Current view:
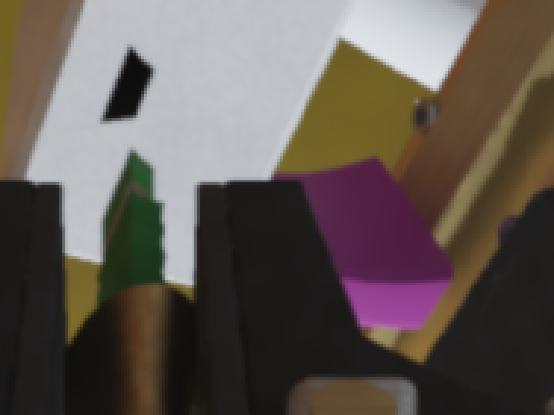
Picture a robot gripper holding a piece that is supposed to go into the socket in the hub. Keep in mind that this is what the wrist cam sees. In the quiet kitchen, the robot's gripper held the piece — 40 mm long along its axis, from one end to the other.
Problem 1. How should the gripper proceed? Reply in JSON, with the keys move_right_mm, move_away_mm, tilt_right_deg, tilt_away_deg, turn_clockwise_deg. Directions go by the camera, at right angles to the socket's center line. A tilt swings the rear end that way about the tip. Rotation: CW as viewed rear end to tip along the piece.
{"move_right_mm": 0.0, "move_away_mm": 0.1, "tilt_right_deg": 0, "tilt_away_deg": 0, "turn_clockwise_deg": 0}

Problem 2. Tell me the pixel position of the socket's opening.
[129, 89]

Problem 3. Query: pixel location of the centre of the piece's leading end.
[130, 185]

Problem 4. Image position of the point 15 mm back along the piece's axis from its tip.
[130, 302]

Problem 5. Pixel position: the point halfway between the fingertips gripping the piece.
[129, 297]

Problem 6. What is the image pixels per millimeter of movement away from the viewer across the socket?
9.3

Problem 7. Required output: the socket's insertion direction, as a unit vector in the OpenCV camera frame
[0.00, -0.68, 0.73]

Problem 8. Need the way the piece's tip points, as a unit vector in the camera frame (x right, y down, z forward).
[0.00, -0.68, 0.73]

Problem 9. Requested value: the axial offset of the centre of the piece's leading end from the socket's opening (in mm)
15

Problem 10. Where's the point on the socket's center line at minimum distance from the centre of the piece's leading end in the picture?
[129, 186]

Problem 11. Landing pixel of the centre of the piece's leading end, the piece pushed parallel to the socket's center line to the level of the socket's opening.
[130, 88]
